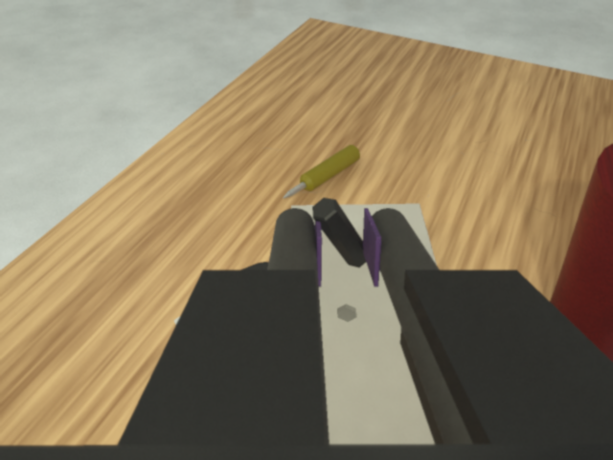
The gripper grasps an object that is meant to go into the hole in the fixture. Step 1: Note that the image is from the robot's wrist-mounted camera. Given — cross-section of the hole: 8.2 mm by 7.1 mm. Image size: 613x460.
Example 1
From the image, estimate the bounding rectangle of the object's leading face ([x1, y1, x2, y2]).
[349, 248, 368, 266]
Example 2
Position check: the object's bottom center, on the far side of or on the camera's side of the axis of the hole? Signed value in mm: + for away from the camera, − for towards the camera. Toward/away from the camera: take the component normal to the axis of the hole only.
-8.8
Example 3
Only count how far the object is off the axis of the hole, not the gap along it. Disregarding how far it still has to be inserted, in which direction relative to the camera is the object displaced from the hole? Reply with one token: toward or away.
toward
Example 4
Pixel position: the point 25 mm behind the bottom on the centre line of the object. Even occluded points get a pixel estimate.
[327, 212]
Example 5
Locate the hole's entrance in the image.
[346, 312]
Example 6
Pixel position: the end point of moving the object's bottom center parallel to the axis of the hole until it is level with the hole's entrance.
[349, 333]
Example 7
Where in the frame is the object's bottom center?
[358, 257]
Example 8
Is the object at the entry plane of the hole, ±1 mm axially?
no
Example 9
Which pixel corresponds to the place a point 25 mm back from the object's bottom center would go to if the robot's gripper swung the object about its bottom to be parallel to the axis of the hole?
[366, 194]
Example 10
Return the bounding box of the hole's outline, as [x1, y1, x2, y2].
[337, 304, 356, 321]
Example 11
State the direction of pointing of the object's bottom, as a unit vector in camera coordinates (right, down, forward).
[0.41, 0.51, 0.76]
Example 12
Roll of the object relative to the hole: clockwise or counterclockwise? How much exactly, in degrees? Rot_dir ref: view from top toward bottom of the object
clockwise, 1.3°
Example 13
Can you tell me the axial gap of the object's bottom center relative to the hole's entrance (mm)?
40.6 mm
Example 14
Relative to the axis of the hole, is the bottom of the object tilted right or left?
right
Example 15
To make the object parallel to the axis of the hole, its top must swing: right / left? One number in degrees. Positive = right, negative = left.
+22.5
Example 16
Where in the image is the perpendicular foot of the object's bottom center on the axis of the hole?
[354, 236]
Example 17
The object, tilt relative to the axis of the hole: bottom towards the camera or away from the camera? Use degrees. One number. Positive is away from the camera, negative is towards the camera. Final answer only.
+14.7
